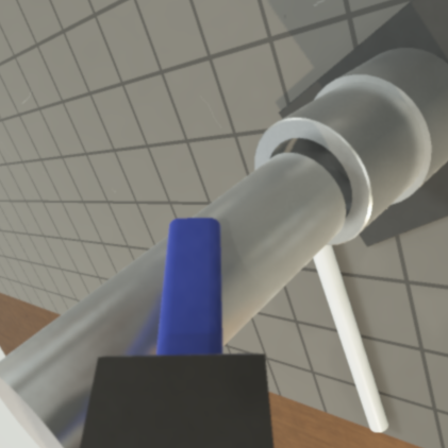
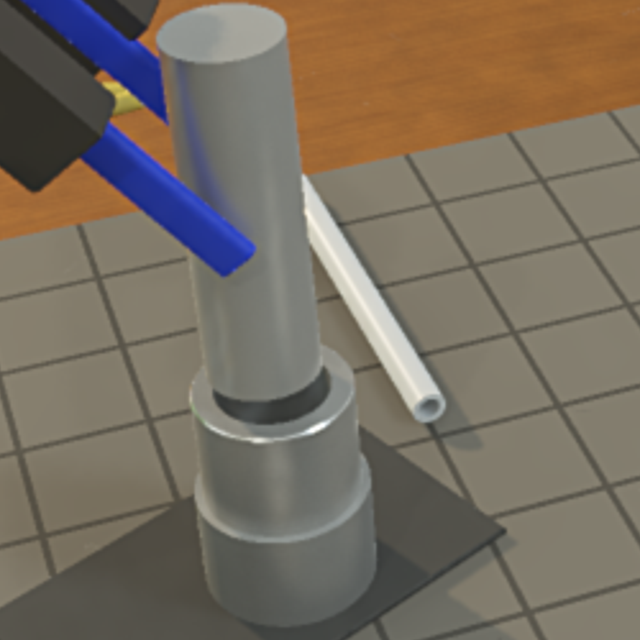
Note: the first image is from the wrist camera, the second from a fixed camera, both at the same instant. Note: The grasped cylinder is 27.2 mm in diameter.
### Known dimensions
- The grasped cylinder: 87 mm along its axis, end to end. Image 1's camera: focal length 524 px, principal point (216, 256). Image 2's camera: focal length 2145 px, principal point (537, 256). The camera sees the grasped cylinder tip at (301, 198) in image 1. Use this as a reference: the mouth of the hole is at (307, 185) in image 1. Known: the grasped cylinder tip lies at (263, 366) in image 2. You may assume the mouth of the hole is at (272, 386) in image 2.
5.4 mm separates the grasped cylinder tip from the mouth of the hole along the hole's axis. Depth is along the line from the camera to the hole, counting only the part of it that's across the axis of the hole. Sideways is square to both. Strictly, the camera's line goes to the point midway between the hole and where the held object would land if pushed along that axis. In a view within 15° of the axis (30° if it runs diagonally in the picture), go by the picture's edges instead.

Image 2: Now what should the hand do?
Tilt the grasped cylinder's back end 2.8 degrees nearer to the camera, pivoting on its tip. Move the grasped cylinder 1.4 mm to the right and 1.2 mm nearer to the camera. Then guide it straight in.
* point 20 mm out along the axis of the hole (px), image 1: (262, 218)
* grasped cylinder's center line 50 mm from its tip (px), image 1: (172, 309)
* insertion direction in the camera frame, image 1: [0.67, -0.50, 0.55]
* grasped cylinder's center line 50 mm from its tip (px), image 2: (240, 181)
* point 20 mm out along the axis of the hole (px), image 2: (264, 318)
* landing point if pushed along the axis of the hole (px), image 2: (265, 384)
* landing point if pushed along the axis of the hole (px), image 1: (312, 190)
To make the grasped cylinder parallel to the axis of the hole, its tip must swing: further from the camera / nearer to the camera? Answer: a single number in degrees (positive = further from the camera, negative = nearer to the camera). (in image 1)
+1.2
